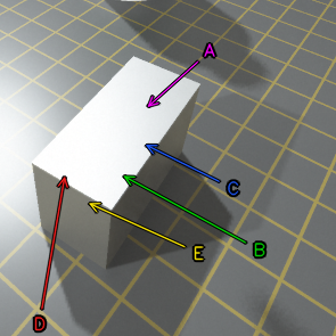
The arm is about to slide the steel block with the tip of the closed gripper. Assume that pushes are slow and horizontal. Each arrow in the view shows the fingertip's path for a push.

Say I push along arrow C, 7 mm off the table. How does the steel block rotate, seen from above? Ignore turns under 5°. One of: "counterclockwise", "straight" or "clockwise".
counterclockwise
